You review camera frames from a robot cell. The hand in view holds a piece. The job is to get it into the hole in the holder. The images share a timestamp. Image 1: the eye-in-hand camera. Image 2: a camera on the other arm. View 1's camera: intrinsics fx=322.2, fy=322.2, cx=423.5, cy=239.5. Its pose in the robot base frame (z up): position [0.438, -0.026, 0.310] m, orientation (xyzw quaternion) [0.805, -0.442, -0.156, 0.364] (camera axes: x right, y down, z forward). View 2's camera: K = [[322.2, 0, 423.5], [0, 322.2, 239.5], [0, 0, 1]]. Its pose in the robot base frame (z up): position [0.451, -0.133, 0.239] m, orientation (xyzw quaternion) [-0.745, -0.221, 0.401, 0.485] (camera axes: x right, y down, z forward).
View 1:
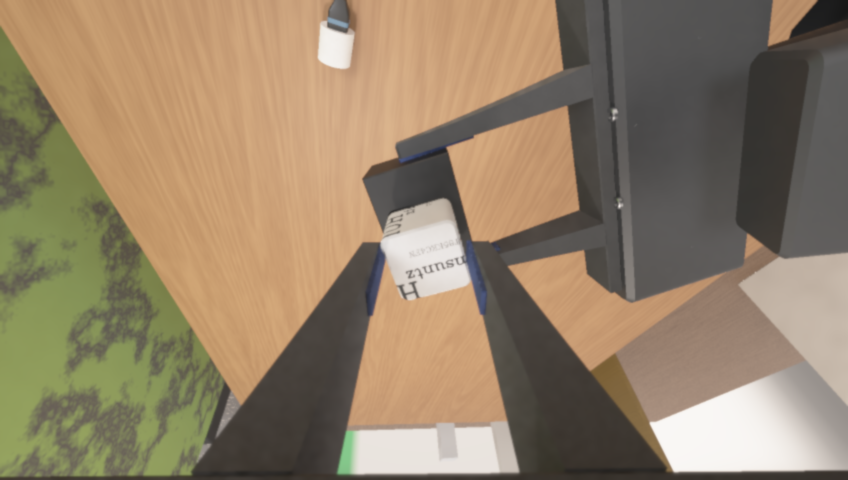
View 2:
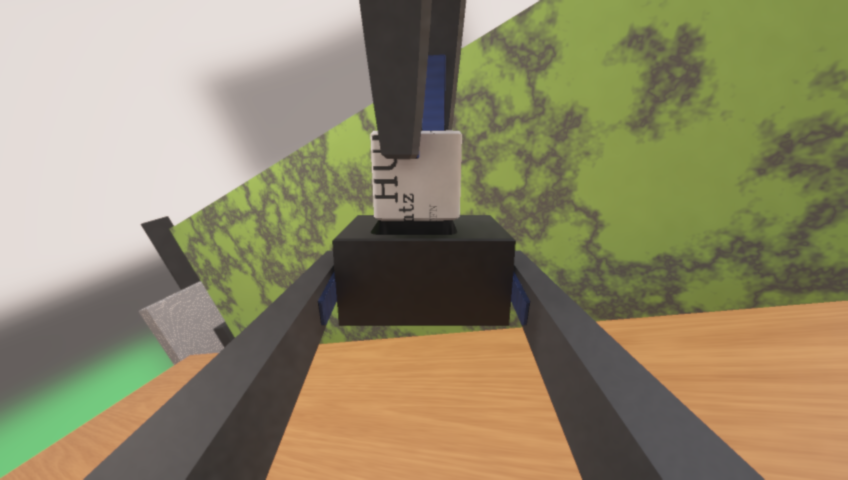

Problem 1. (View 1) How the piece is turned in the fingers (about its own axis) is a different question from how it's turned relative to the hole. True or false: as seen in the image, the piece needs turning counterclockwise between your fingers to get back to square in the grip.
False
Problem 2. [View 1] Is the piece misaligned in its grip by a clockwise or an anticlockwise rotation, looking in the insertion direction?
Anticlockwise
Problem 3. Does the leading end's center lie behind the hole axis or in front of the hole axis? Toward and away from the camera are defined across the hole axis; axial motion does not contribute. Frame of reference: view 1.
in front
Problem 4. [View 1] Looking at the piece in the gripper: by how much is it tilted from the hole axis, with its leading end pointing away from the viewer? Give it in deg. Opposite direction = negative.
0
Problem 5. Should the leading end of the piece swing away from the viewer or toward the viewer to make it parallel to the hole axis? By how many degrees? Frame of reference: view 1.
0 deg
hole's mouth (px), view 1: (425, 232)
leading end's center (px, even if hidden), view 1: (426, 234)
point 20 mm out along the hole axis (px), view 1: (426, 256)
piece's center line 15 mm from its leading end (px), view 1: (426, 252)
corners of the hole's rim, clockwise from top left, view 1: (385, 212), (448, 193), (464, 251), (405, 267)
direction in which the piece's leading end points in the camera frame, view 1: [0.00, -0.41, 0.91]
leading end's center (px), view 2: (417, 212)
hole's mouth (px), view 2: (414, 224)
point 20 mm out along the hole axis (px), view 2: (414, 156)
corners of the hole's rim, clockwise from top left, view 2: (380, 216), (451, 216), (458, 235), (368, 235)
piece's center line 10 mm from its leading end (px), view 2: (417, 178)
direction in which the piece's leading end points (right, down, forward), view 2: [0.00, 0.96, 0.27]
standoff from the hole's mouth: 3.8 mm
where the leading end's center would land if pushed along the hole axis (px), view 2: (417, 225)
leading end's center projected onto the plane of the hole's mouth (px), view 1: (426, 230)
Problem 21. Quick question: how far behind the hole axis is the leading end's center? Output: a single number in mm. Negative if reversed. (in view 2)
-0.4
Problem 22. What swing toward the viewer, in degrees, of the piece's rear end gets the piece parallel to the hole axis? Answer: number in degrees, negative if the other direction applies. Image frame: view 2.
0
